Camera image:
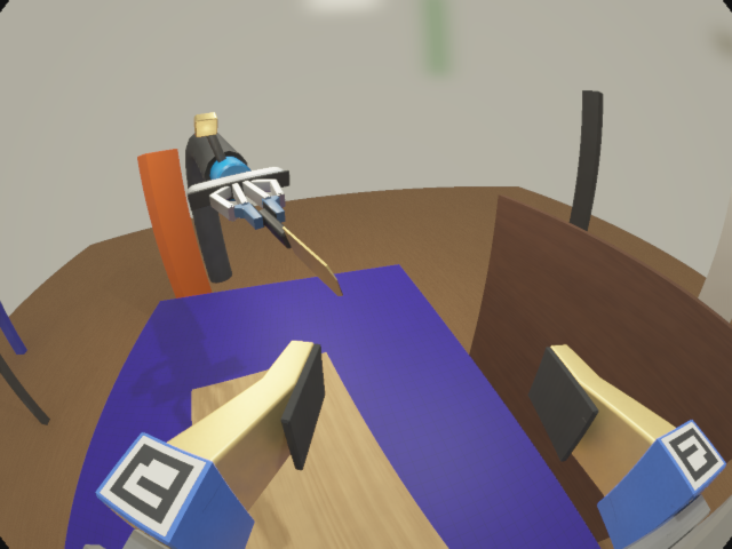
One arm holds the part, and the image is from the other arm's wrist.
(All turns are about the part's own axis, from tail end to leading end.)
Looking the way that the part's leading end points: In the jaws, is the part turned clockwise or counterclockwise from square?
clockwise
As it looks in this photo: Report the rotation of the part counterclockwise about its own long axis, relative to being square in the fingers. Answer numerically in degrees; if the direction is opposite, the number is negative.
17
